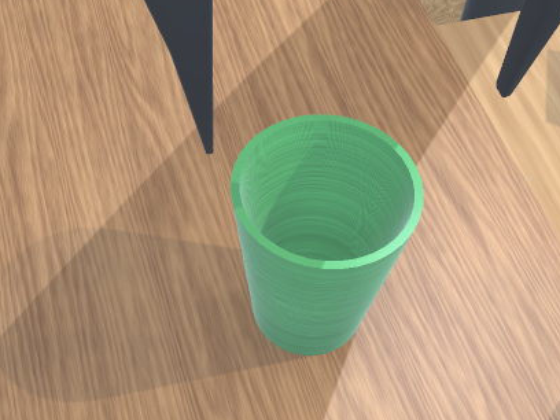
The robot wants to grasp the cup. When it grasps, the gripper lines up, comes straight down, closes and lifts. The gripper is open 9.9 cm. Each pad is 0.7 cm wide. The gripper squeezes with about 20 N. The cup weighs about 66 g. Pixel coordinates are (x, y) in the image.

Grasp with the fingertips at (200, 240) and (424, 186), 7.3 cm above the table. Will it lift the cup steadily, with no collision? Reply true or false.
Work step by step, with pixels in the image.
Way in: clear.
The fingers overlap it by 2.3 cm from their tips.
Width at the pads: 7.4 cm
Once gripped, the pads press on it about 5° from head-on.
Weight: about 66 g
Center of mass: (315, 255), 0.5 cm horizontally from the middle of where it's gripped
The pads can hold that.
Answer: true
